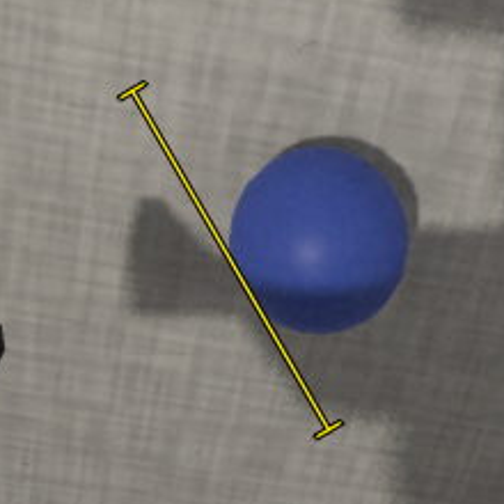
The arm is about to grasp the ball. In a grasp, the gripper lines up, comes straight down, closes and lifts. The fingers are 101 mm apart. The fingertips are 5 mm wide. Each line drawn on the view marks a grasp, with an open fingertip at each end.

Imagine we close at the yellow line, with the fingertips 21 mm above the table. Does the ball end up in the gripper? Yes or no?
No
